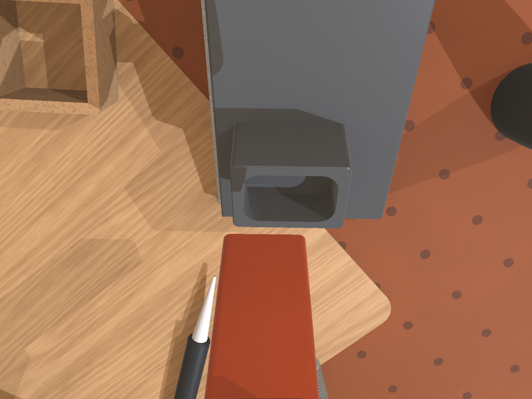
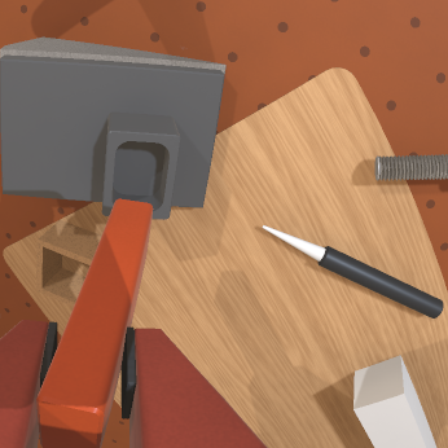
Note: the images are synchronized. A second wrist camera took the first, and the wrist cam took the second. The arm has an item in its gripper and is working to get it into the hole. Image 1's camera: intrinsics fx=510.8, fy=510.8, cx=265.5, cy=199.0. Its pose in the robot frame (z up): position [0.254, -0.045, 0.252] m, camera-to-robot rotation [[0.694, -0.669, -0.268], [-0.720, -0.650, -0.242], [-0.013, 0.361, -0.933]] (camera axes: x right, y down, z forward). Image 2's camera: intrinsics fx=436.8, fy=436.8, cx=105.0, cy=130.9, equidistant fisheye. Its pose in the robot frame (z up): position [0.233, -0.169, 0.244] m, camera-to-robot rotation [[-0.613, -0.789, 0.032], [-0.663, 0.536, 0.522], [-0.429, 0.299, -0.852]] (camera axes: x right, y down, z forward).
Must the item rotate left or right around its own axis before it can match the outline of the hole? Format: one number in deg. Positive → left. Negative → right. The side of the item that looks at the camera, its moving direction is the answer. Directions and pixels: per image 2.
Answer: 0
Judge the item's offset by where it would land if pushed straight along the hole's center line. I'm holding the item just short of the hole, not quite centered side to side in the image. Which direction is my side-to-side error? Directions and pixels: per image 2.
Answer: Leftward.
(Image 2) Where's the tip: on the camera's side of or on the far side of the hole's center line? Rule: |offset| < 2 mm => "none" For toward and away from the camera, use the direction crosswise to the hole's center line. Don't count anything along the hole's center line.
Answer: Far side
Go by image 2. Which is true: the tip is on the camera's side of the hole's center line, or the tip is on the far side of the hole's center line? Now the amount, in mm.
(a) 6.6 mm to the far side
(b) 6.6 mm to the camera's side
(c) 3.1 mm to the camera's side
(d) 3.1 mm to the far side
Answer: a
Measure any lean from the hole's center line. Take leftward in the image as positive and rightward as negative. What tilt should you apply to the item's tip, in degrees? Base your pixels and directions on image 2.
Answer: 10°
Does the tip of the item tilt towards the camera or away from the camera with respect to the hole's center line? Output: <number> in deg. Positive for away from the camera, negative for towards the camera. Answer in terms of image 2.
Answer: +2
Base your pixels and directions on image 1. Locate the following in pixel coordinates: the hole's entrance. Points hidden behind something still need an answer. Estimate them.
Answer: x=289, y=199
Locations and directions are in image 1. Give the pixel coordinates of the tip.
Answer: x=264, y=250
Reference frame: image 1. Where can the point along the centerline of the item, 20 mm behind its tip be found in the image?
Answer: x=263, y=307
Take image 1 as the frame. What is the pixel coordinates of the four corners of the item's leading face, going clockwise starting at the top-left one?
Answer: x=226, y=234, x=302, y=235, x=300, y=266, x=227, y=265
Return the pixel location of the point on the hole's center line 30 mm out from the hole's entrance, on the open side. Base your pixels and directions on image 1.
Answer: x=291, y=282
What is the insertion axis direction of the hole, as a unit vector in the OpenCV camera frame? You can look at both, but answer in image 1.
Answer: [0.02, -0.71, 0.71]
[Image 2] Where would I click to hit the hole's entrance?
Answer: x=140, y=178
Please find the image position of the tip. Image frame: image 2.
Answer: x=131, y=228
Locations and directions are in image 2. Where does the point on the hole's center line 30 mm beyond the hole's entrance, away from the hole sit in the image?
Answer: x=144, y=223
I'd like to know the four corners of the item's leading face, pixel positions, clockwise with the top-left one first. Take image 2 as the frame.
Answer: x=117, y=199, x=151, y=204, x=144, y=255, x=112, y=250
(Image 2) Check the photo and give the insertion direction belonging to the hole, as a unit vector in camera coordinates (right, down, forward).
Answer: [0.03, -0.36, 0.93]
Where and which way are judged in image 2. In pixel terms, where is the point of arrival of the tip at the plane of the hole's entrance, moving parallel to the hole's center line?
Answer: x=130, y=194
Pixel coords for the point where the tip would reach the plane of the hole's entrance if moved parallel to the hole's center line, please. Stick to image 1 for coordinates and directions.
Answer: x=265, y=192
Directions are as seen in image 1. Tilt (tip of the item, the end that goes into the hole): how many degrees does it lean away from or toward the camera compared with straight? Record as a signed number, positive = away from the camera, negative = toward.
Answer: 10°
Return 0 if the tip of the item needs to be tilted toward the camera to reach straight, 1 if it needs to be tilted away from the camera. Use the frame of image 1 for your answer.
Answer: 0
